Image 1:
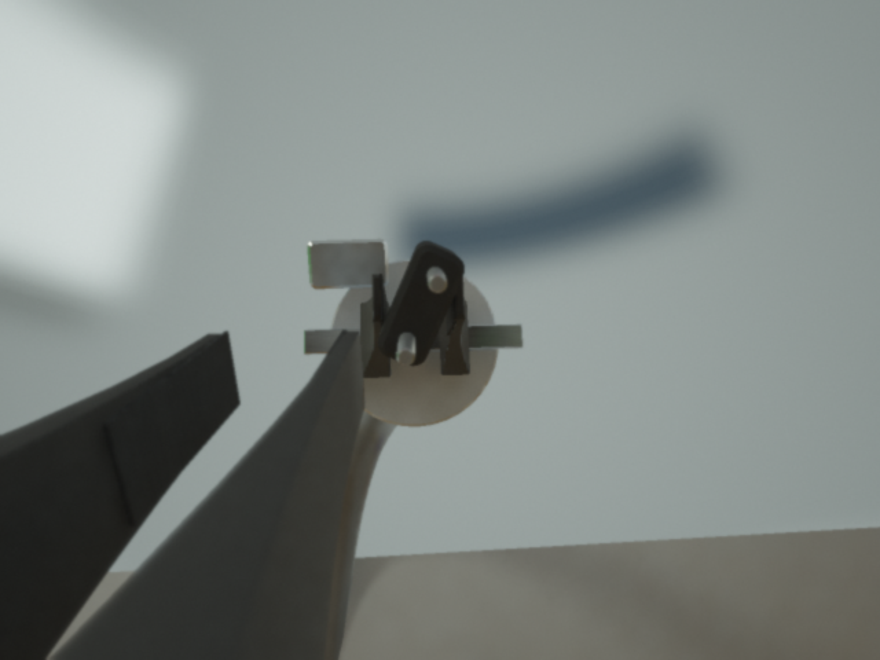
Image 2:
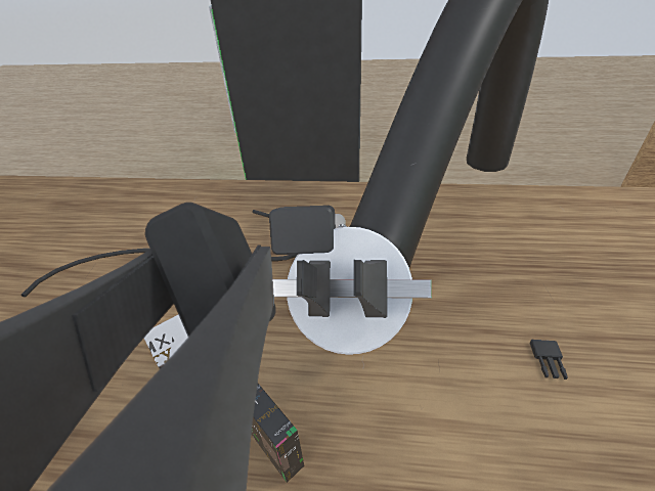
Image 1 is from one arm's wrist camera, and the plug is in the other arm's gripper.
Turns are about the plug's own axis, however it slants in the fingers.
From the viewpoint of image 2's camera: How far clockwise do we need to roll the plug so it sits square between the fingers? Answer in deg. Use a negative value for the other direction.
24
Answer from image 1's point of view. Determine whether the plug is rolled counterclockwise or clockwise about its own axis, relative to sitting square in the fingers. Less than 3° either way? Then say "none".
clockwise
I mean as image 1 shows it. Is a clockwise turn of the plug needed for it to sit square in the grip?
no
